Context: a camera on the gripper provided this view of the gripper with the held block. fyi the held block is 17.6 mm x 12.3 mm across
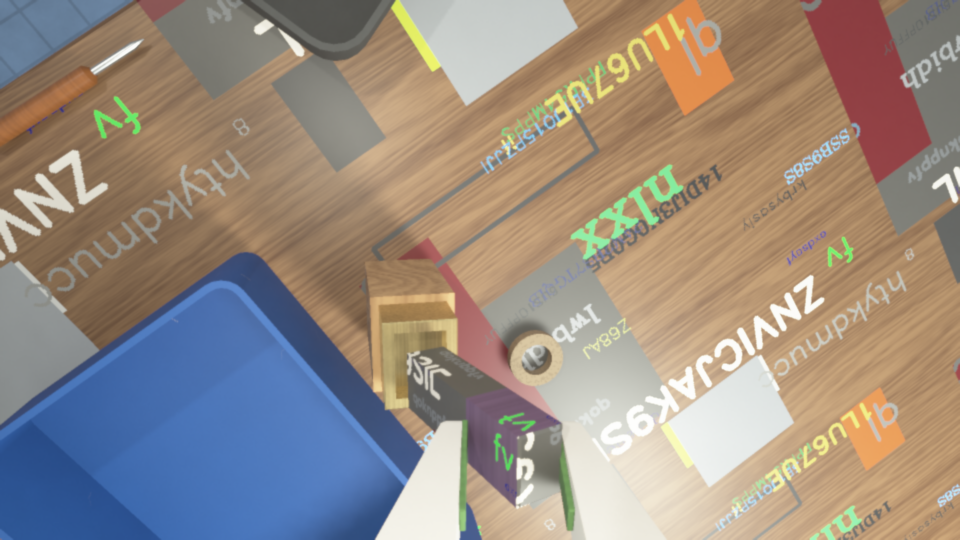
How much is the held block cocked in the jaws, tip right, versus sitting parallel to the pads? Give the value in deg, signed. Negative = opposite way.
-31
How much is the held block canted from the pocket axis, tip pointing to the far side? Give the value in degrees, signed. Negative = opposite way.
-5
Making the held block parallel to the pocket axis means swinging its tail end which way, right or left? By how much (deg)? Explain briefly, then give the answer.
Tip at x=425, y=376
50 mm back along its center line: x=516, y=447
If it were straight, that would be at x=452, y=459
The difference has a component of 65.1 px right
At about 4.28 px/mm, that's 65.1 / 4.28 = 15.2 mm
Its tail end leans asin(15.2 / 50) = 18° that way, so its tip points left
=> 18 deg left
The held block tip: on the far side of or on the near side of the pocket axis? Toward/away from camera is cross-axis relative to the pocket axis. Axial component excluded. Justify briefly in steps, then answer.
Tip at x=425, y=376, pocket at x=421, y=364
Gap along the axis ≈ 2.8 mm
Pushed straight in, it lands at x=424, y=372
Its miss has a component of 8.4 px to the far side
Scale that way ≈ 2.96 px/mm
Offset = 8.4 / 2.96 = 2.8 mm
=> Far side
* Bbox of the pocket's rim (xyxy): [393, 330, 447, 399]
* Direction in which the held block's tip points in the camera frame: [-0.51, -0.19, 0.84]
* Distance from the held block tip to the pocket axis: 2.8 mm
